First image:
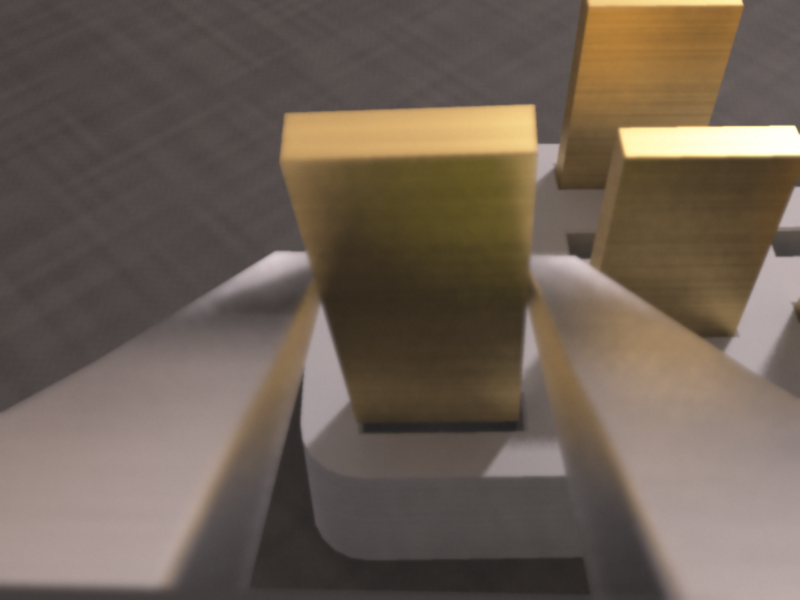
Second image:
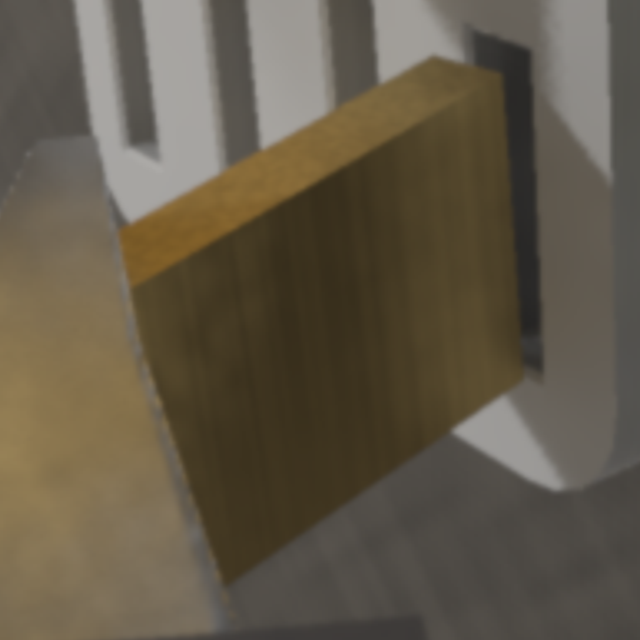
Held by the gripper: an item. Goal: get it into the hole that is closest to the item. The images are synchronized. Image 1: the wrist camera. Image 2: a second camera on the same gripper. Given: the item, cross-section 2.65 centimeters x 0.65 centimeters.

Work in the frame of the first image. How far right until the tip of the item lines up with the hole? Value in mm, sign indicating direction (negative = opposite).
+0.9

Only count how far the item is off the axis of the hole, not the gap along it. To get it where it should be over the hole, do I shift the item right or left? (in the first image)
right

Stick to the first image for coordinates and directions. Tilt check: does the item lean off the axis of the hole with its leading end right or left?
right

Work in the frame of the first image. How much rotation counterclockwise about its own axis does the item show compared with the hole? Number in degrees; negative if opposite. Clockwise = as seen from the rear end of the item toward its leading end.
-2

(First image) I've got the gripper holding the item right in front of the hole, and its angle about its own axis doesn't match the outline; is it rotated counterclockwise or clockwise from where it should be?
It's rotated 2° clockwise from where it should be.

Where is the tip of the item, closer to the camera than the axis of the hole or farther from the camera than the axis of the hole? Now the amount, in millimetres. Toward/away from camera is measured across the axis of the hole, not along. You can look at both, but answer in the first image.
farther, 0.7 mm

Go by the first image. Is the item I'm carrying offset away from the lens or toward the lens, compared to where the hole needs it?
It's offset away from the lens.

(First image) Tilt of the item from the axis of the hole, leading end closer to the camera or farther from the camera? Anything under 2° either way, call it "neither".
farther

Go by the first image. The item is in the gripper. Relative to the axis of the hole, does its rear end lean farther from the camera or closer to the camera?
closer

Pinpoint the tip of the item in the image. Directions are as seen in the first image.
(437, 404)

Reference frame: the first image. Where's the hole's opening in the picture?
(442, 413)

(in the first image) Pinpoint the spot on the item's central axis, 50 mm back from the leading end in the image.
(419, 235)

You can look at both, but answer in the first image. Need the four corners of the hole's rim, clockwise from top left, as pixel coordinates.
(361, 397), (521, 395), (525, 429), (361, 431)

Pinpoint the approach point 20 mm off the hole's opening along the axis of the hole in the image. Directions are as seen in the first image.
(445, 338)

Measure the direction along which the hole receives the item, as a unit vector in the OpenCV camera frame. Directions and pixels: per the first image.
[0.00, 0.65, 0.76]

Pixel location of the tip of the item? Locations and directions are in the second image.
(481, 220)

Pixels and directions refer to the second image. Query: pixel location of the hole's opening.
(503, 207)

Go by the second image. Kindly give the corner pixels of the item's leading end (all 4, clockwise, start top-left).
(435, 53), (503, 73), (525, 379), (461, 353)

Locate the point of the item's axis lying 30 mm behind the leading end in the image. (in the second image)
(194, 400)

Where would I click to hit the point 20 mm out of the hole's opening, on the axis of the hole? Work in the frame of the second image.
(285, 289)

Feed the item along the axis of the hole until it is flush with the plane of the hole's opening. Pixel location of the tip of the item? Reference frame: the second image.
(497, 214)

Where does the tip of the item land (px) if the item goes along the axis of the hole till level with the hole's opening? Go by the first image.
(437, 409)

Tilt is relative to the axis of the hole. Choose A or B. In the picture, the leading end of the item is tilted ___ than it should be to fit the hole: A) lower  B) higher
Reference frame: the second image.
B

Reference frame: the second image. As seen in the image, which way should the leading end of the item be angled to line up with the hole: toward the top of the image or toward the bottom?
bottom

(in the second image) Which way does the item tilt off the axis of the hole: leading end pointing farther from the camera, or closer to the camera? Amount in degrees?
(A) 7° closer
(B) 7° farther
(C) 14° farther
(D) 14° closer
B

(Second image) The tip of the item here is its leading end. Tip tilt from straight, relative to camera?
7° away from the camera.
